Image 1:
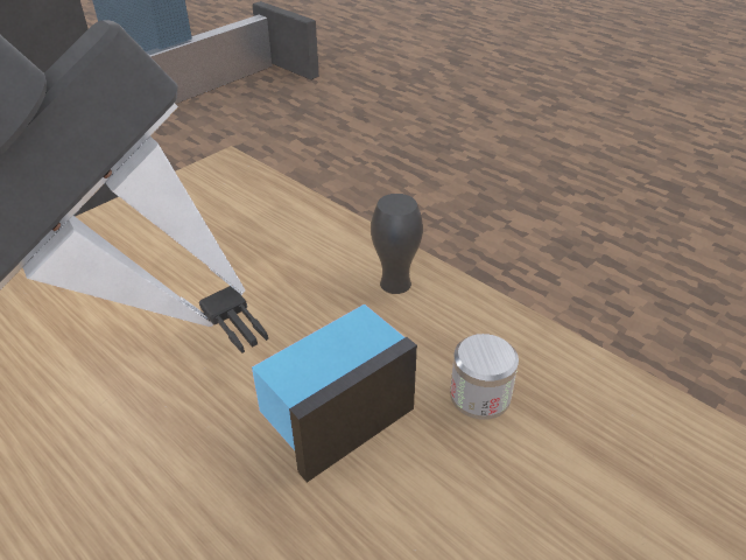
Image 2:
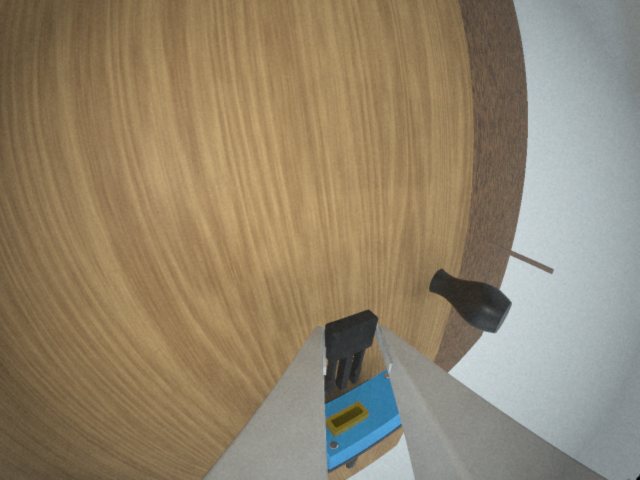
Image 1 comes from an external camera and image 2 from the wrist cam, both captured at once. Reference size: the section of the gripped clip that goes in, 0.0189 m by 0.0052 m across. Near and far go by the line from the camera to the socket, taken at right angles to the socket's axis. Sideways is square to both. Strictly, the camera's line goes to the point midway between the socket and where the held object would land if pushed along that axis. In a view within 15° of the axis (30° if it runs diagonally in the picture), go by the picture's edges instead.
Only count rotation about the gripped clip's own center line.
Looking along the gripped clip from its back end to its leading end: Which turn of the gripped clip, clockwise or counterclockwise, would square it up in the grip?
Clockwise
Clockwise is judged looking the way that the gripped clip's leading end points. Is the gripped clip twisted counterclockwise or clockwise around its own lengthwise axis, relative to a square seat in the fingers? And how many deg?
28° counterclockwise
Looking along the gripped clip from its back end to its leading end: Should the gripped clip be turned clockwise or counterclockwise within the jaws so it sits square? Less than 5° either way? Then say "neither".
Clockwise
